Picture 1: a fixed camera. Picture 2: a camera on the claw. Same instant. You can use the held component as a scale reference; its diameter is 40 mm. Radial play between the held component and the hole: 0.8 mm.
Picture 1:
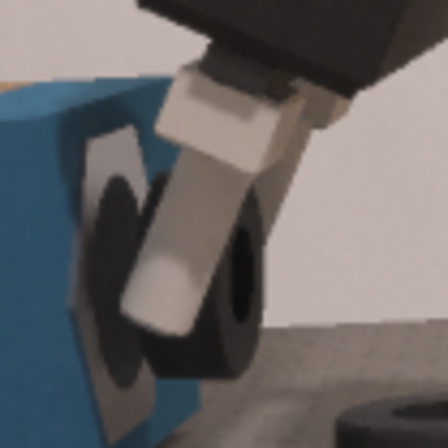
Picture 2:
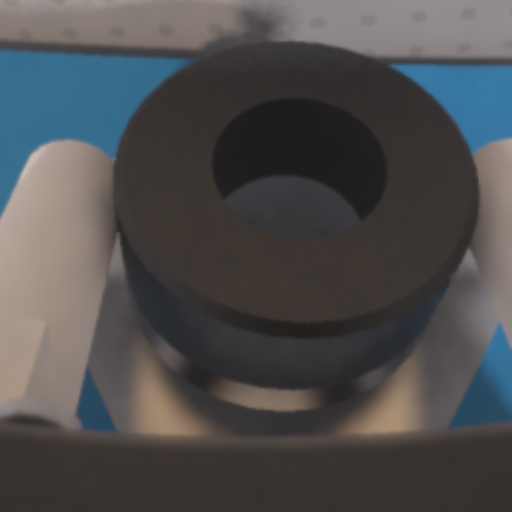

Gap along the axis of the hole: 8.5 mm
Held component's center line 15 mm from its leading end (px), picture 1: (240, 275)
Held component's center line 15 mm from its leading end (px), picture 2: (300, 165)
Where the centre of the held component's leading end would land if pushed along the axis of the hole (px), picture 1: (121, 275)
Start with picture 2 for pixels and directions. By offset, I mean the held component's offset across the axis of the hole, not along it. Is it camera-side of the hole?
Yes.
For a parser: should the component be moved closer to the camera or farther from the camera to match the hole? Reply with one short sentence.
It should be moved farther from the camera.
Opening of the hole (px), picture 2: (284, 260)
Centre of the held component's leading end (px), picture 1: (164, 274)
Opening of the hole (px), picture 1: (121, 281)
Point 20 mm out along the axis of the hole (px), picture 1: (223, 278)
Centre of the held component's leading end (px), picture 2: (287, 237)
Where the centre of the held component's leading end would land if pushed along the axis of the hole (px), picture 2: (283, 268)
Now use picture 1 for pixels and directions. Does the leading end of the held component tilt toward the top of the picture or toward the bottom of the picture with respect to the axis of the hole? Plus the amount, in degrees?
Up, 2.8°
